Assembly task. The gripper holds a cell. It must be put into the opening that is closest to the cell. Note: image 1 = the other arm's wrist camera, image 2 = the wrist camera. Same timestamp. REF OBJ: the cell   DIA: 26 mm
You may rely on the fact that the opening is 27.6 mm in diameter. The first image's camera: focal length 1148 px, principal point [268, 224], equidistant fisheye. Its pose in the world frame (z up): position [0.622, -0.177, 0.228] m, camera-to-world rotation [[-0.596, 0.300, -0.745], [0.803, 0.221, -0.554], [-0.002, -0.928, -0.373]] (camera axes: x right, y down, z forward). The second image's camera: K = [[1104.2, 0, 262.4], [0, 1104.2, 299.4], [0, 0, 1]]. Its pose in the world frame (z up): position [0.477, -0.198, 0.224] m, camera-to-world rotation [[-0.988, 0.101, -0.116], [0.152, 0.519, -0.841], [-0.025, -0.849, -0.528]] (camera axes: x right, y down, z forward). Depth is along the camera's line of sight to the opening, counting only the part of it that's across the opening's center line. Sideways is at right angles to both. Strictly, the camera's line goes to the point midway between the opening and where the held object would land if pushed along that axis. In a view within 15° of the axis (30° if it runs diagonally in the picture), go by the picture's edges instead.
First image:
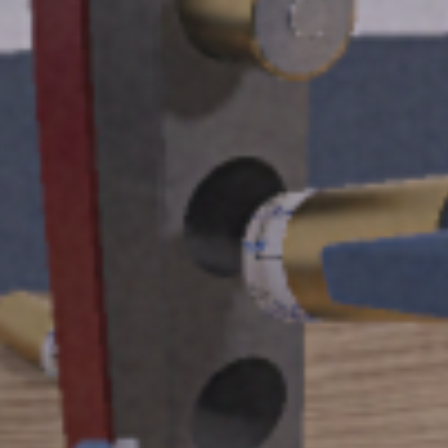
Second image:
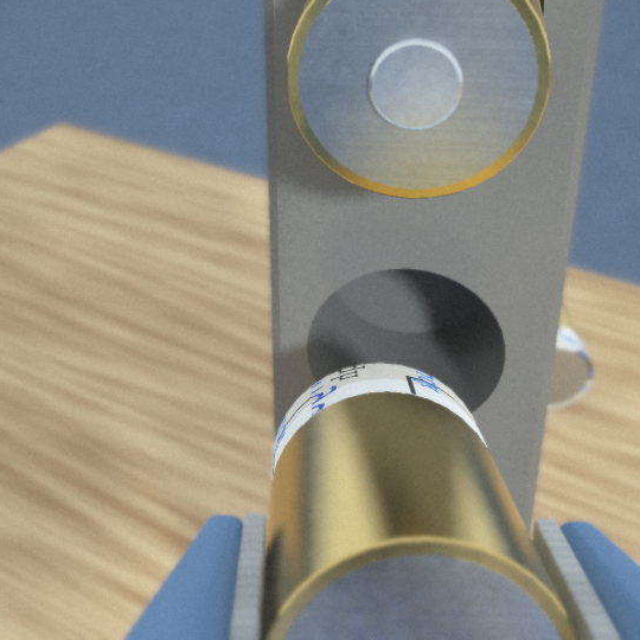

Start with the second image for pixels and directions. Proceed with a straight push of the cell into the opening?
Not yet. Swing the cell's rear end 6° left and 20° away from the camera, pivoting on its tip. Shift the cell 2 mm right and 1 mm toward the camera. Then slide it straight in.
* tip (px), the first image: [292, 257]
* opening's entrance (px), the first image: [236, 217]
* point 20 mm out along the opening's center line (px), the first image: [292, 246]
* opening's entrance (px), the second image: [404, 353]
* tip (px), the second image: [377, 464]
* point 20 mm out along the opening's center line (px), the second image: [398, 444]
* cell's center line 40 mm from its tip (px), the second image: [408, 628]
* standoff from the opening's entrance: 23 mm
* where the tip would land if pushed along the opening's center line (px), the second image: [387, 357]
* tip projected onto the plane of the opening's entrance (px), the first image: [227, 223]

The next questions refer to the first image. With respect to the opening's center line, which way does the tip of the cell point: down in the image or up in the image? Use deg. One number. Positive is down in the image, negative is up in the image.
20

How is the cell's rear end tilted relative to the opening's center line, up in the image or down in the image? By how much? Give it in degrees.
up, 20°
